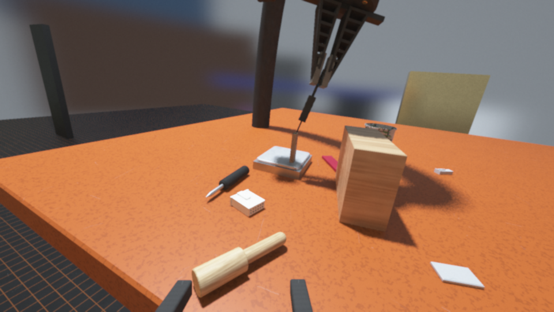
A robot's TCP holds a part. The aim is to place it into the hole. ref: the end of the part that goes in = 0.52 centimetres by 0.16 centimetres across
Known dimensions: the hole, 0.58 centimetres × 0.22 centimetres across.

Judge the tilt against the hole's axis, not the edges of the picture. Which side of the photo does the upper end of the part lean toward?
The right.
